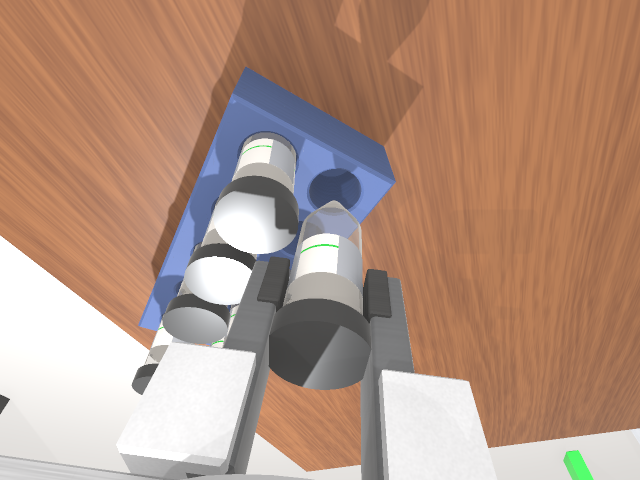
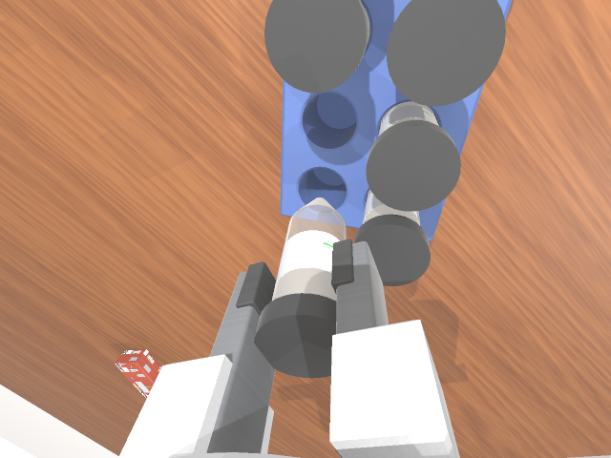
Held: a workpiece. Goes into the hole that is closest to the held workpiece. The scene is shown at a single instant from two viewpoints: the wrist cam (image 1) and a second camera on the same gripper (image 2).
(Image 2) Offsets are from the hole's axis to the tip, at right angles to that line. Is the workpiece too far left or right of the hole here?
right
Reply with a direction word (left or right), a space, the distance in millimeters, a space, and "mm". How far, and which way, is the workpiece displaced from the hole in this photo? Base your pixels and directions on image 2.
right 1.4 mm
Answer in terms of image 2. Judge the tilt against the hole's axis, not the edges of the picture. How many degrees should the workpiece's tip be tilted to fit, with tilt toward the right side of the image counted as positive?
9°
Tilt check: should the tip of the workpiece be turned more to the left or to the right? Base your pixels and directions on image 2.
right
